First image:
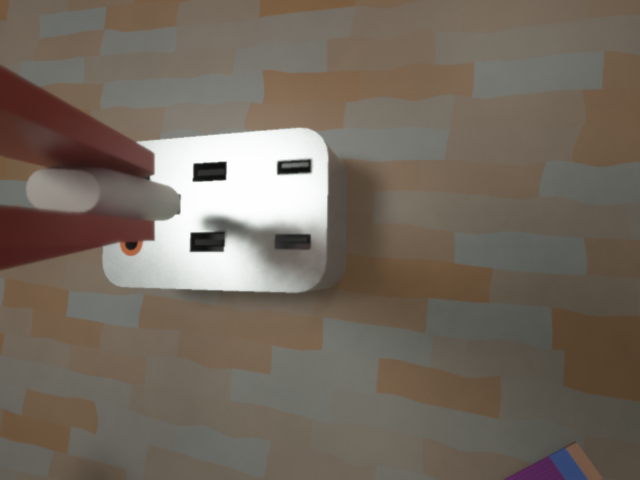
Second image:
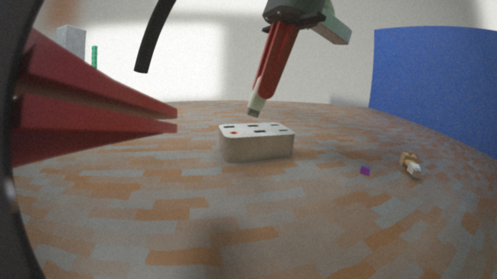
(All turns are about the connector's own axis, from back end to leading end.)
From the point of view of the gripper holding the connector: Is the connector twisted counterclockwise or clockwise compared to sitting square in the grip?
Clockwise
